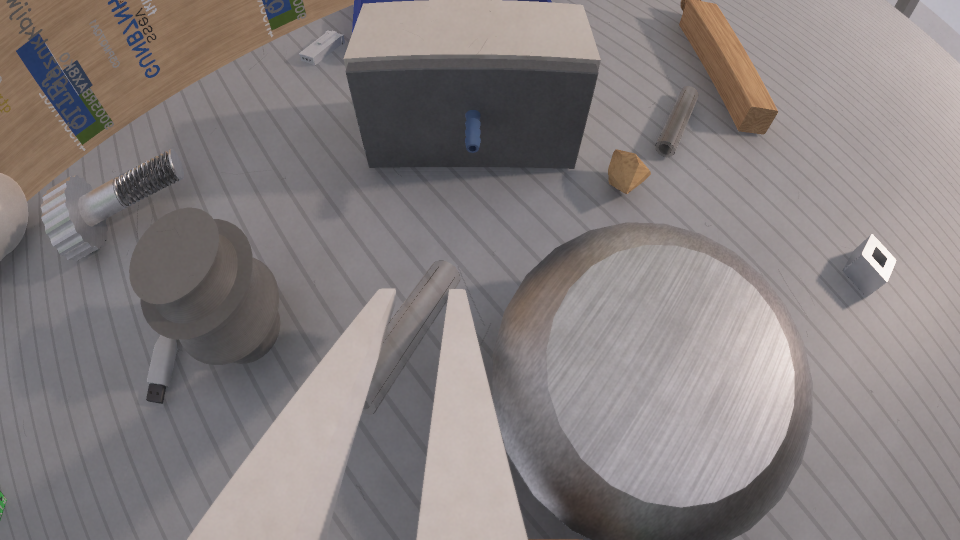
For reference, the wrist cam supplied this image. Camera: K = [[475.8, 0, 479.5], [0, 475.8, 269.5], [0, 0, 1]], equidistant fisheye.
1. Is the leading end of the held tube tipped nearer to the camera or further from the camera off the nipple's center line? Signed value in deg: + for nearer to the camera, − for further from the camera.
-22

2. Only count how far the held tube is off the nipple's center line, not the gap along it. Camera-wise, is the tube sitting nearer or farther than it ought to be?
farther

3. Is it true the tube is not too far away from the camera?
No

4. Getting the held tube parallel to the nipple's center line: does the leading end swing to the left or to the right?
left

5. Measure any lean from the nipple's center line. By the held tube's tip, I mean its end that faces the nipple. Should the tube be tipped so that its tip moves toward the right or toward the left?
Its tip should move toward the left.
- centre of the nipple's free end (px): [472, 148]
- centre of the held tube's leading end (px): [445, 273]
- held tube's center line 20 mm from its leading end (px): [416, 315]
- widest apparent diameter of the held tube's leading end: 33 px
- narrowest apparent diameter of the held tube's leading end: 23 px
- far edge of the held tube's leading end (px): [443, 284]
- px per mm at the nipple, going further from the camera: 1.9
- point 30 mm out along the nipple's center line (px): [472, 216]
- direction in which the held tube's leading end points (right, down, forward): [0.36, -0.58, 0.73]
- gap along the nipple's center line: 49.2 mm
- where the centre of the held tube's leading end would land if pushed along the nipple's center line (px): [450, 154]
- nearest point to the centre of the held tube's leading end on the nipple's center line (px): [471, 268]
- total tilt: 31°
